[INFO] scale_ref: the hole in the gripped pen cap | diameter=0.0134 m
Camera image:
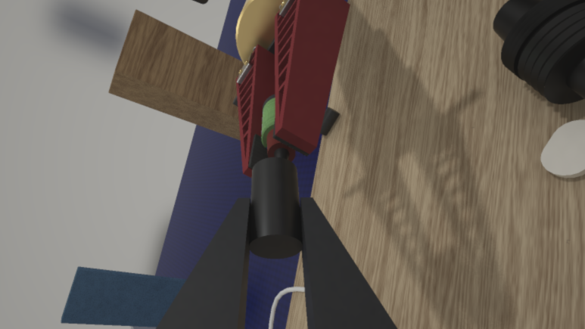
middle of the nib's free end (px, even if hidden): [282, 165]
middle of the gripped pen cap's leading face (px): [274, 171]
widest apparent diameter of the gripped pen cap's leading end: 45 px
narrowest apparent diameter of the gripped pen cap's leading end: 28 px
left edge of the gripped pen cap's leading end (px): [252, 172]
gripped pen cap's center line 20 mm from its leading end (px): [275, 216]
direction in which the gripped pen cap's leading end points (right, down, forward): [0.00, -0.76, 0.65]
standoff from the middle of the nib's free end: 0.0044 m
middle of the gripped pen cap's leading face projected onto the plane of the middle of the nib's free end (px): [274, 164]

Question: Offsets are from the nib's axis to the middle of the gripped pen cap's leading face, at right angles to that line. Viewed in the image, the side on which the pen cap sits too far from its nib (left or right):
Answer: Left

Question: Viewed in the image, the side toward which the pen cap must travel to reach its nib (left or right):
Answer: Right

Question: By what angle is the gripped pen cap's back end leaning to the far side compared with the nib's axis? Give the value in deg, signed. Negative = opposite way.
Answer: 13

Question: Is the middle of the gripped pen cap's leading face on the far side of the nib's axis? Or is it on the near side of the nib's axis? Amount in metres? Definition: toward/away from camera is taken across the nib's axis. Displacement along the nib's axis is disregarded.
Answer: near side, 0.0005 m
